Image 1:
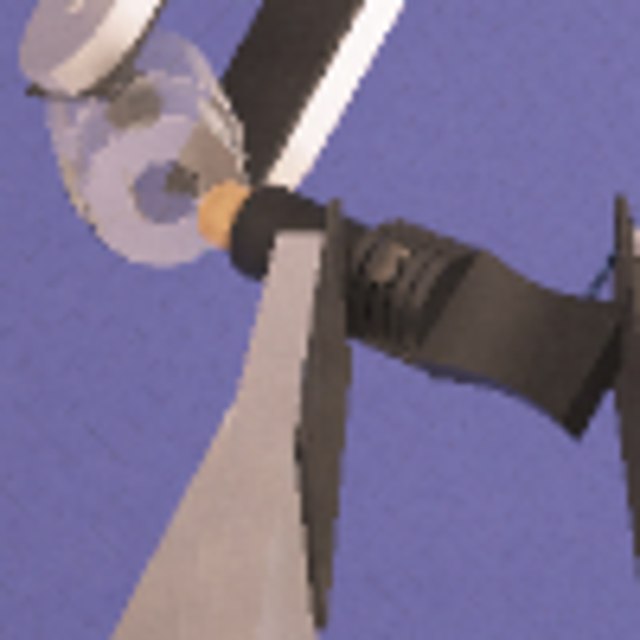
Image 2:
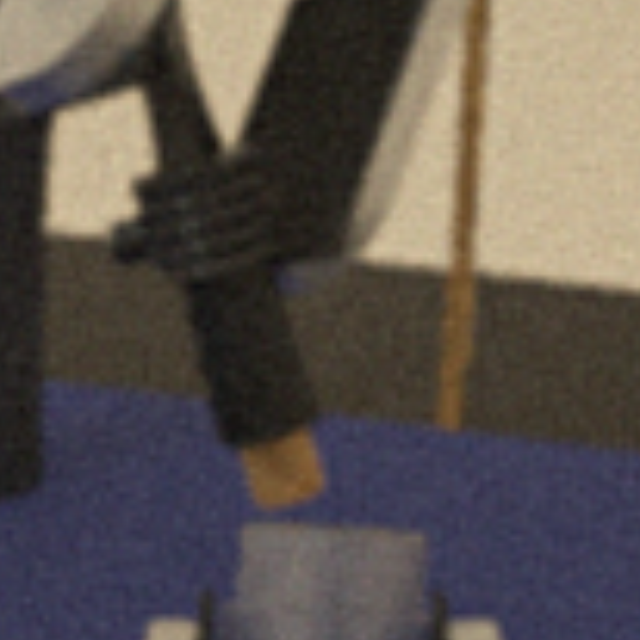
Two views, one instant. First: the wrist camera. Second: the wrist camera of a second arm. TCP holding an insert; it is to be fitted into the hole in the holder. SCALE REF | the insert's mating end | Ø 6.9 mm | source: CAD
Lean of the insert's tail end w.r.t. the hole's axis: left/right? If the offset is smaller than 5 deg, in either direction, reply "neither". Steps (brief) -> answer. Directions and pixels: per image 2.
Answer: Tip at (289, 493)
30 mm back along its center line: (203, 198)
If it were straight, that would be at (312, 195)
The difference has a component of 102.2 px left
At about 10.44 px/mm, that's 102.2 / 10.44 = 9.8 mm
Its tail end leans asin(9.8 / 30) = 19° that way, so its tip points right
Final answer: Left
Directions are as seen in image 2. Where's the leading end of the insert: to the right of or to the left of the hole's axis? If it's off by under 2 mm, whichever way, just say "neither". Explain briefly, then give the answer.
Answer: Tip at (289, 493), hole at (335, 530)
Gap along the axis ≈ 3.2 mm
Pushed straight in, it lands at (287, 525)
Its miss has a component of 48.5 px left
Scale that way ≈ 10.26 px/mm
Offset = 48.5 / 10.26 = 4.7 mm
Final answer: Left
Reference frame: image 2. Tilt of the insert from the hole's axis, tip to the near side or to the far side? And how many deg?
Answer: 24 deg to the far side
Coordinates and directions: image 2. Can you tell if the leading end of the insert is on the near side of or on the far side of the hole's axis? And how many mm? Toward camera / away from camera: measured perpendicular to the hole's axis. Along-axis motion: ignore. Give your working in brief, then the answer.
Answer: Image 2: tip at (289, 493), hole at (335, 530)
Image 1: tip at (220, 212), hole at (166, 194)
Let g be the gap along the axis, d the offset away from image 2's camera, and s the offset to the right in image 2
s ≈ -4.7 mm
In image 2 it looks 3.3 mm out along the axis: 1.0 g - 0.05 d = 3.3
In image 1 it looks 4.7 mm across the axis (right is positive): -0.86 d - 0.51 s = 4.7
Solving: g = 3.2 mm, d = -2.7 mm
Final answer: 2.7 mm to the near side
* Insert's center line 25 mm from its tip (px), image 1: (391, 285)
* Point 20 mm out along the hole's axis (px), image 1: (201, 285)
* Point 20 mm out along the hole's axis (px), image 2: (350, 332)
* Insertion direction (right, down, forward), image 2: [-0.07, 0.99, -0.09]
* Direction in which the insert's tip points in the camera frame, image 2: [0.26, 0.91, 0.31]
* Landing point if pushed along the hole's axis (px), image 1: (214, 199)
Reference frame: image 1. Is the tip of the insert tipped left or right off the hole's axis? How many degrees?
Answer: 30 deg left
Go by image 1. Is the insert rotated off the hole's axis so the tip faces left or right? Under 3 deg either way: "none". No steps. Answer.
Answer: Left
